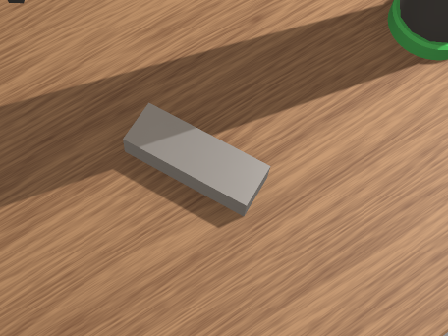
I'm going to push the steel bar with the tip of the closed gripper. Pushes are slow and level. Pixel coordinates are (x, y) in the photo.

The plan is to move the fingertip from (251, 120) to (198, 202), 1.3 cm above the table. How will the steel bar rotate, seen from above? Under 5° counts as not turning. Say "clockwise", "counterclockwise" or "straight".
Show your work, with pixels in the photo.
In the photo, it goes mostly down.
The center of mass is at (195, 158).
The push's line passes right of the center of mass.
Pushing down, right of the center of mass, turns it clockwise.
Answer: clockwise
